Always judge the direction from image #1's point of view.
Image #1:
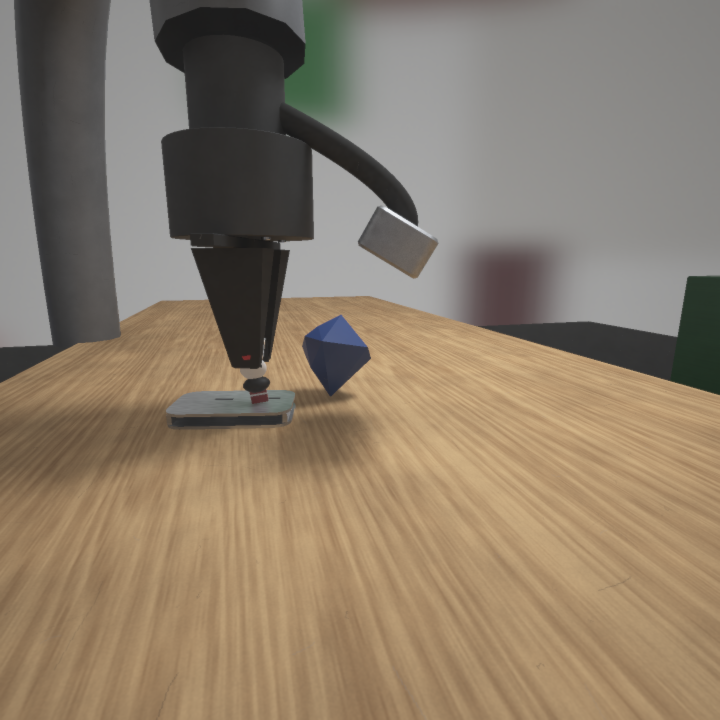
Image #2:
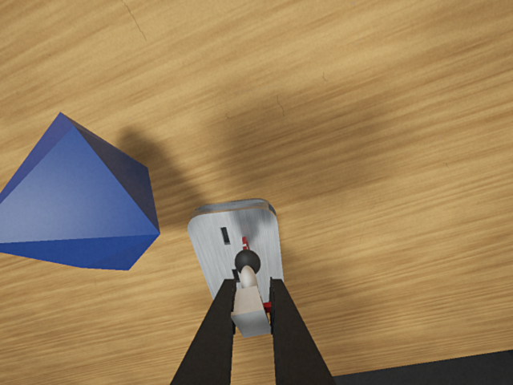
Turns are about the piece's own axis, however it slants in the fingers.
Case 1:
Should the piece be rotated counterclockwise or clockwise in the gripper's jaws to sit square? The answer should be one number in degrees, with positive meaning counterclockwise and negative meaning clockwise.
-12
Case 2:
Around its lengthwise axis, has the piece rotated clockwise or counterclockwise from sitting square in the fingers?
Counterclockwise
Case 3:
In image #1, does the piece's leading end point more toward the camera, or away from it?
Away
